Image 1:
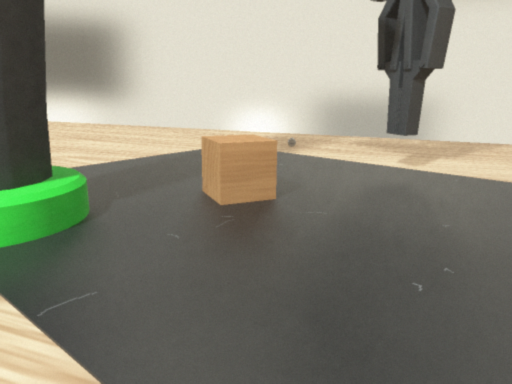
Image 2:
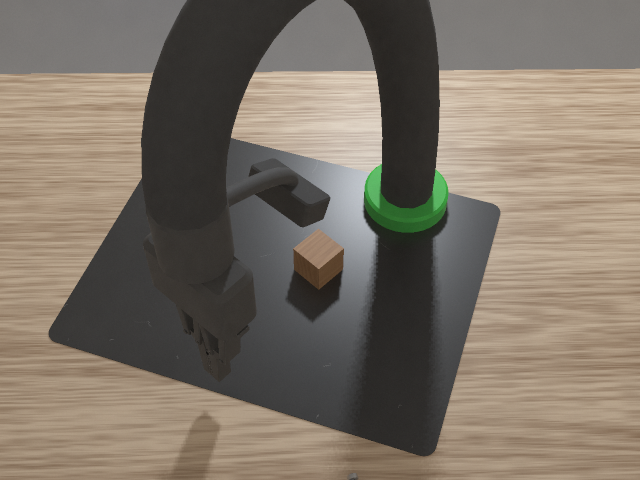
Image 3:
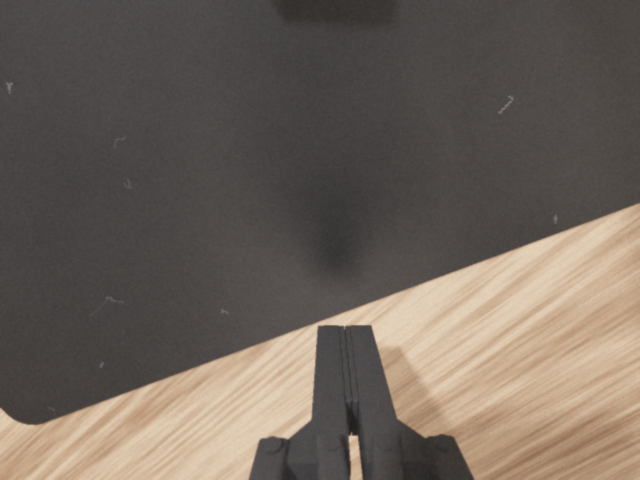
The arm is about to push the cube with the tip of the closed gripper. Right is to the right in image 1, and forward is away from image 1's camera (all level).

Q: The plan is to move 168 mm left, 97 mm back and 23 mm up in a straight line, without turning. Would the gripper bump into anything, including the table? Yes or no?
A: No
